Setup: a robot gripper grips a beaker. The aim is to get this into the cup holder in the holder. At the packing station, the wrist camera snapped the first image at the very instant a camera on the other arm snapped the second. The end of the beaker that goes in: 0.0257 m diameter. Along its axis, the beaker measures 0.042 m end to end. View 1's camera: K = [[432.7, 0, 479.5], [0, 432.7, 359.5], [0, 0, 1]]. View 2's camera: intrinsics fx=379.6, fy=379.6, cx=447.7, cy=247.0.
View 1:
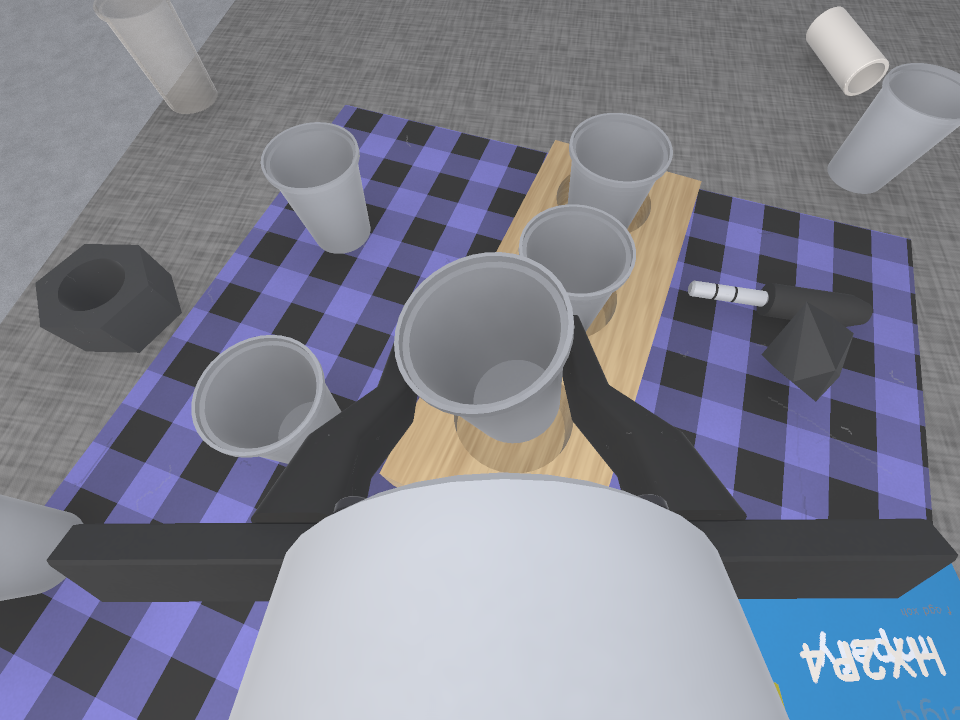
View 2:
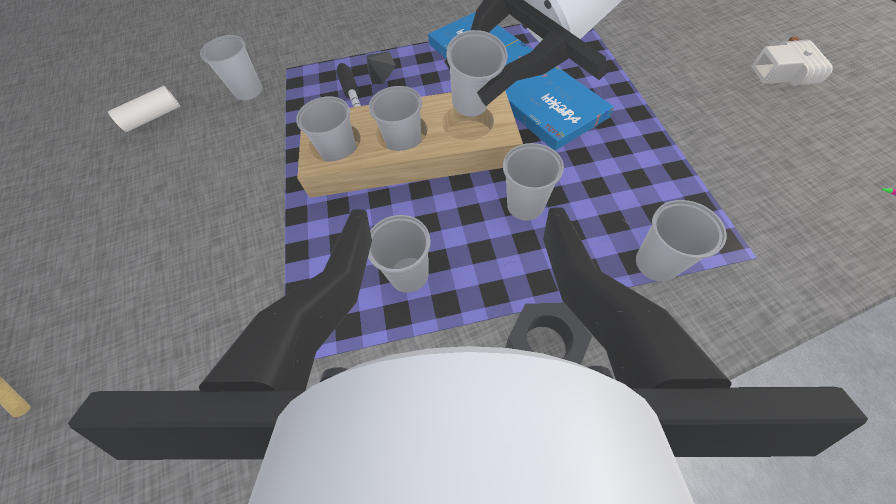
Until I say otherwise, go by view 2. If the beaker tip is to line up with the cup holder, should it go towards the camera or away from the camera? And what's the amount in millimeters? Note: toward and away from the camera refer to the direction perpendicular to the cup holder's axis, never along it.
Towards, 0.3 mm
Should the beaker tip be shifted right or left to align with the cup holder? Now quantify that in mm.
Left, 1.9 mm
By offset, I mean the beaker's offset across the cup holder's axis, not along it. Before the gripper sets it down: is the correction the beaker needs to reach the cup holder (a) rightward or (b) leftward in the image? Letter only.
b
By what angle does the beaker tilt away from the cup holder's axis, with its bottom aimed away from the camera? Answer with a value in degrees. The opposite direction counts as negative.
11.3
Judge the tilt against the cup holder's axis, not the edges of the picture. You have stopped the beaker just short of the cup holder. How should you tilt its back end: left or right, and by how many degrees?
Left, 6.5°
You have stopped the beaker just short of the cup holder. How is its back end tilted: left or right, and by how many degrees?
Right, 6.5°
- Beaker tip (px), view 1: (514, 398)
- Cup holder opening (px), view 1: (513, 412)
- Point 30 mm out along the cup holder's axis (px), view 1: (520, 376)
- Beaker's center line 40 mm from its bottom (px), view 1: (482, 331)
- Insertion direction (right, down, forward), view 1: [0.01, 0.43, 0.90]
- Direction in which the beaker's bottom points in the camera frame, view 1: [0.23, 0.42, 0.88]
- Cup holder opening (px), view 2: (467, 121)
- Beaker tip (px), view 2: (470, 101)
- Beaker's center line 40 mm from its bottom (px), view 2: (476, 56)
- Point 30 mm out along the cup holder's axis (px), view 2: (467, 86)
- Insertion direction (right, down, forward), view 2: [0.06, 0.49, 0.87]
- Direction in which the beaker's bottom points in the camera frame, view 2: [-0.05, 0.31, 0.95]
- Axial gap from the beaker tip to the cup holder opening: 17.7 mm
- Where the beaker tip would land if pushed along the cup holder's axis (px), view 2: (470, 120)
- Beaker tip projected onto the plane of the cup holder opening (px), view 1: (511, 417)
